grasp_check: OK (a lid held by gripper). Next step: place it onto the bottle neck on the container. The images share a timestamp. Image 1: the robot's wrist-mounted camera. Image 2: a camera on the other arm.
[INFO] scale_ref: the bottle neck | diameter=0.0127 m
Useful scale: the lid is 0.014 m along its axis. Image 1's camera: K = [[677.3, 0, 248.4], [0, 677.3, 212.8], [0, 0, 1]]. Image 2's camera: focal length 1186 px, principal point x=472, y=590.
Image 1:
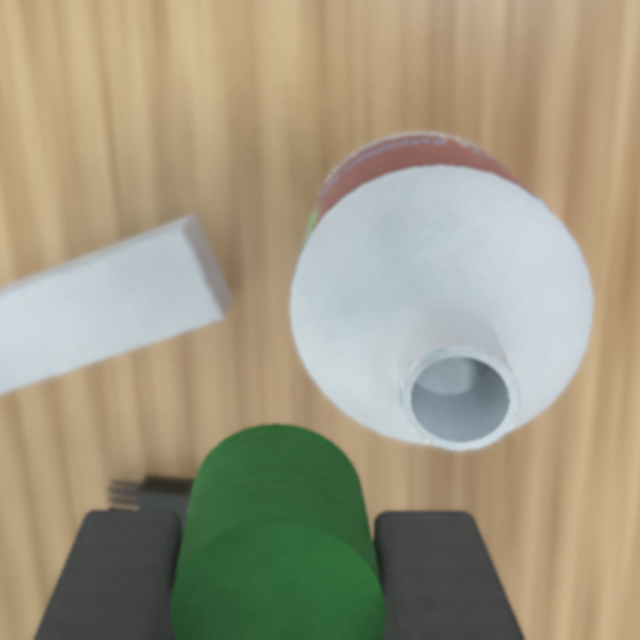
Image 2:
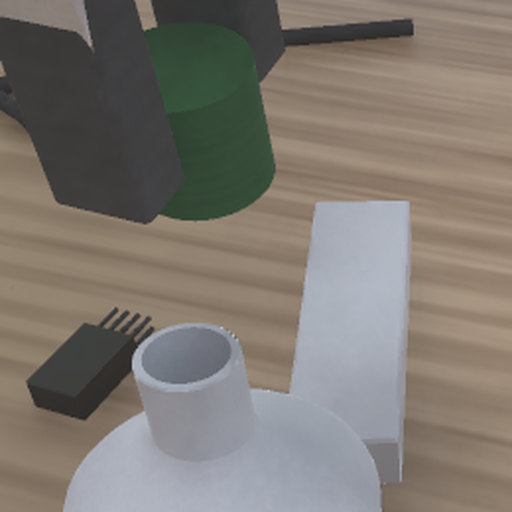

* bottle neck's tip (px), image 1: x=459, y=400
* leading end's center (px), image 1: x=277, y=498
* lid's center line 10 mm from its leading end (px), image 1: x=277, y=574
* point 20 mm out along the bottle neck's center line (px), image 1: x=494, y=529
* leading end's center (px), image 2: x=205, y=176
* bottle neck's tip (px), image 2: x=186, y=354
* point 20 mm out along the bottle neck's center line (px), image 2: x=147, y=200
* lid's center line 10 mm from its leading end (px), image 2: x=186, y=100
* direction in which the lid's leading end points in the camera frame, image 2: [0.03, 0.55, 0.83]
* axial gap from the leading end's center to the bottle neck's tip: 11.4 mm
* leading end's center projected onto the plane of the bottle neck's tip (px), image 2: x=222, y=258
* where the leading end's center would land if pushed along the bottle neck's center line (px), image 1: x=288, y=433

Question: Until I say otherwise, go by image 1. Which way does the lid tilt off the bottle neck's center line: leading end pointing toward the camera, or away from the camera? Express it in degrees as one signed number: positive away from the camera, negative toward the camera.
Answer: 1

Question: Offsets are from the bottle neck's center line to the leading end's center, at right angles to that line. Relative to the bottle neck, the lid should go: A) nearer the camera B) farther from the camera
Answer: A

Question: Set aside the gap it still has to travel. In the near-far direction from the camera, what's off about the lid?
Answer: It's too far from the camera.

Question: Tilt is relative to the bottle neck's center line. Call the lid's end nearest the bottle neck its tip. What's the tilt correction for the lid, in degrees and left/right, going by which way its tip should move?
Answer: 7° right
